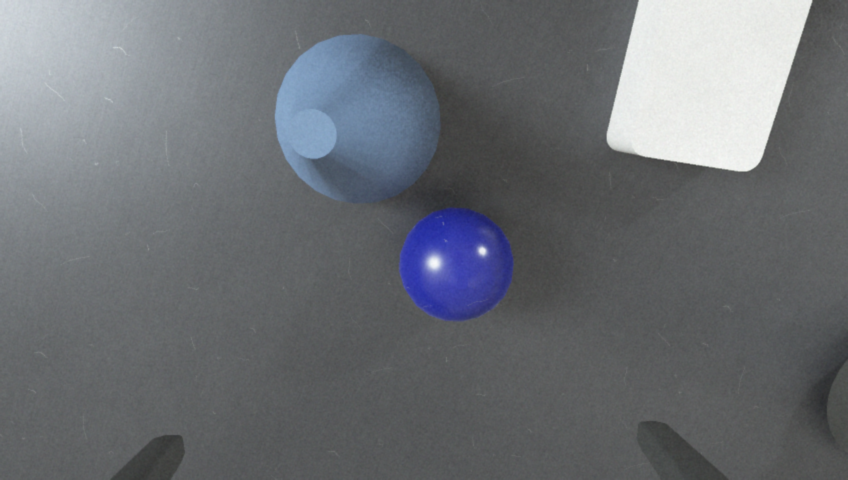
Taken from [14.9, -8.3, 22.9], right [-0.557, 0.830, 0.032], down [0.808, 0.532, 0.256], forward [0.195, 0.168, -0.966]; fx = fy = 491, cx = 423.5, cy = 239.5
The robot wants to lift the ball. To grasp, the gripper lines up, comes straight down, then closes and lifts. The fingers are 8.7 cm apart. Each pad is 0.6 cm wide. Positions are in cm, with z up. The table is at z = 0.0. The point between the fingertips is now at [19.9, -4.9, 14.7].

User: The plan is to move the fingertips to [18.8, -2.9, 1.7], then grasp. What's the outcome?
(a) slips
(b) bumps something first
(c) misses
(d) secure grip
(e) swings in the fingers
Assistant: d
